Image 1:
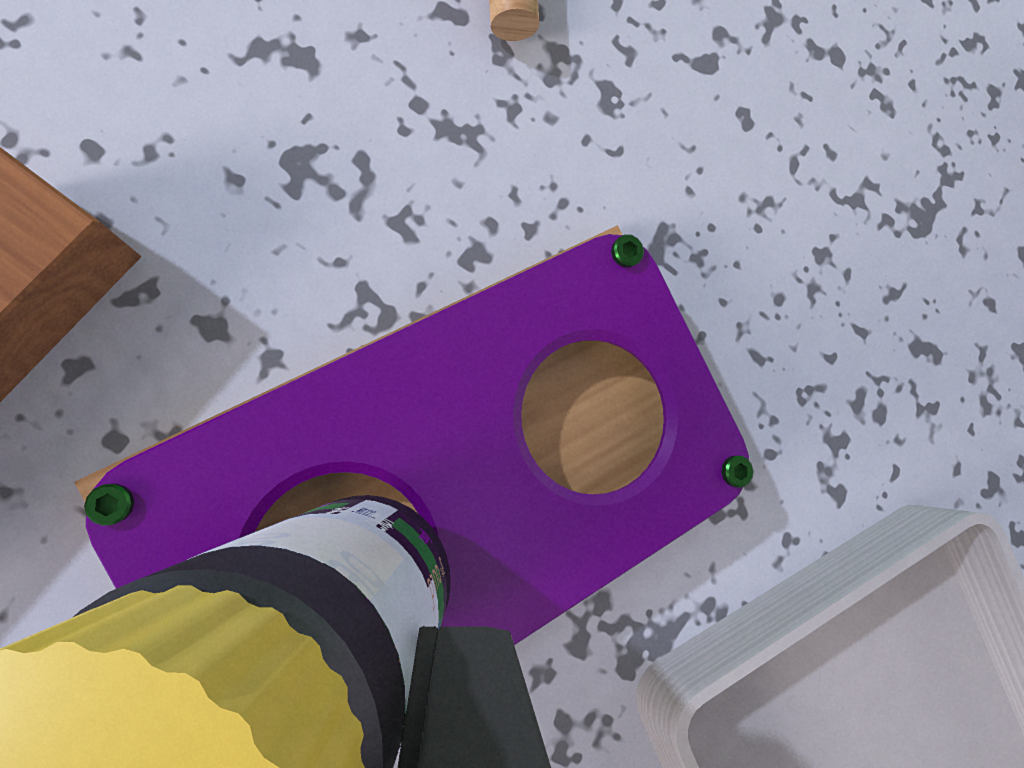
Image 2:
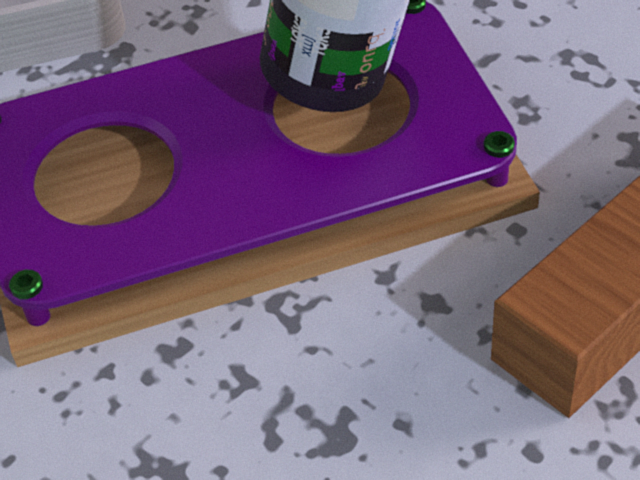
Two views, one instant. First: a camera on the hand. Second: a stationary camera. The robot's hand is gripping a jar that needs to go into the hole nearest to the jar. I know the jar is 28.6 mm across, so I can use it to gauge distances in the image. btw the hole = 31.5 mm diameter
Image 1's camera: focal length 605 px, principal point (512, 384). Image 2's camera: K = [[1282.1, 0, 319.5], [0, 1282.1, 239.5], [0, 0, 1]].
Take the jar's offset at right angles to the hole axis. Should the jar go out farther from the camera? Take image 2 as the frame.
No

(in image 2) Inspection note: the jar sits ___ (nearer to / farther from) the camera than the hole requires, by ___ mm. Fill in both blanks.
Farther from, 2.7 mm

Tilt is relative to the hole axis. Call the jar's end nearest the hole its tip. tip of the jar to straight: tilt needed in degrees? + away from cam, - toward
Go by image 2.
-3°

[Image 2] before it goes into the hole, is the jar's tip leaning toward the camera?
no

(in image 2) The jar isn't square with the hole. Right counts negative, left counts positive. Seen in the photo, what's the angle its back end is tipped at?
-13°

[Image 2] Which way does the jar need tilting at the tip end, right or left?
Right

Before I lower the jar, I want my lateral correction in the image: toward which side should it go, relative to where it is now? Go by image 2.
The right.
